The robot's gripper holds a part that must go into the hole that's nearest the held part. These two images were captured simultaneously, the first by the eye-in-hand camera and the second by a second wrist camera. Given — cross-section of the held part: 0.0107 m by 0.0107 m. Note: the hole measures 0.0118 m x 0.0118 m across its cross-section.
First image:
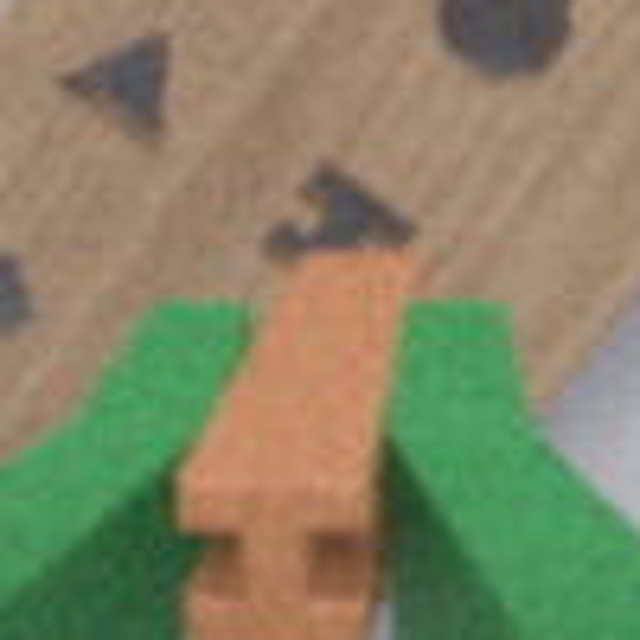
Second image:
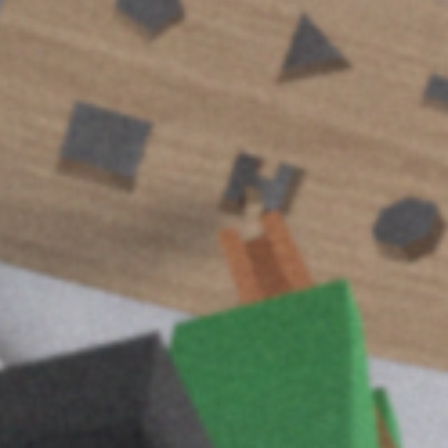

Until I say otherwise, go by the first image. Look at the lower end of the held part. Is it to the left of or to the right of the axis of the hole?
right

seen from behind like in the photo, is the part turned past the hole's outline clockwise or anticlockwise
anticlockwise

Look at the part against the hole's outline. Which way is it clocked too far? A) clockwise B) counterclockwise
B

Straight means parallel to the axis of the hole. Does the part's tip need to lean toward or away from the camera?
It needs to lean toward the camera.
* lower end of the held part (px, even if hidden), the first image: (365, 306)
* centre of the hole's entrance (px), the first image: (337, 243)
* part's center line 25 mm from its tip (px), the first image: (343, 369)
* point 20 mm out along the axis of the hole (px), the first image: (313, 304)
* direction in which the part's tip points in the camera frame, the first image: [-0.01, -0.12, 0.99]
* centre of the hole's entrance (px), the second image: (260, 191)
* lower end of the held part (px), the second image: (257, 246)
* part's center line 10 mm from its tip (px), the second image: (269, 275)
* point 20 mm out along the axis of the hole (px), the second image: (270, 245)
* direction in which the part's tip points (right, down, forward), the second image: [-0.22, -0.26, 0.94]
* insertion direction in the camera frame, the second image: [-0.12, -0.27, 0.96]
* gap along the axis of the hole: 11.8 mm
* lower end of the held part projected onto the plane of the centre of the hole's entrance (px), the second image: (252, 215)
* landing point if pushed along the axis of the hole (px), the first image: (376, 269)
